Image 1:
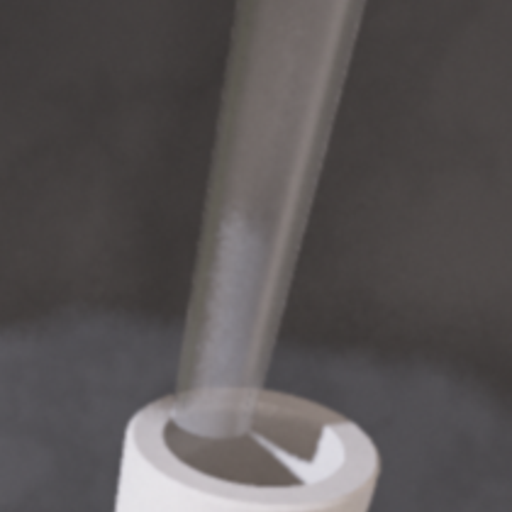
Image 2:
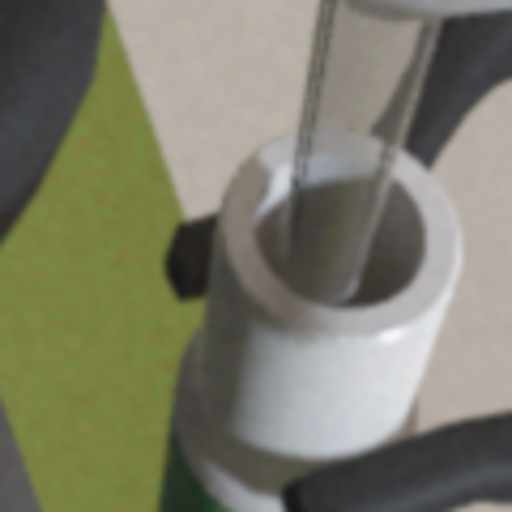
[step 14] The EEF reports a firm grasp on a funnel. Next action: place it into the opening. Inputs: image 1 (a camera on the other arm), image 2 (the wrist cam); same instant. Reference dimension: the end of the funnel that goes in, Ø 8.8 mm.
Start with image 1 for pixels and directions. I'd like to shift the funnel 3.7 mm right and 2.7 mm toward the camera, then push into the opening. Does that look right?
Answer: Yes. It's already straight, so go ahead.
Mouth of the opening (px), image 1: (251, 441)
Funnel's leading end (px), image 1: (211, 418)
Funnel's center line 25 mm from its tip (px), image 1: (278, 103)
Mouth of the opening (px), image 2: (339, 229)
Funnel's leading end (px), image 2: (317, 269)
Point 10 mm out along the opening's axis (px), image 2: (354, 170)
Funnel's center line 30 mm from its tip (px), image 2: (365, 69)
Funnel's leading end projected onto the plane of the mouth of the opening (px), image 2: (317, 270)
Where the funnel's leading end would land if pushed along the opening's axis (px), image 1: (211, 420)
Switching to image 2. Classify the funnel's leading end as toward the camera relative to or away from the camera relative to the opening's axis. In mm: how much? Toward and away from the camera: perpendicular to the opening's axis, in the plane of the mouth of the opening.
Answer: Toward, 4.5 mm
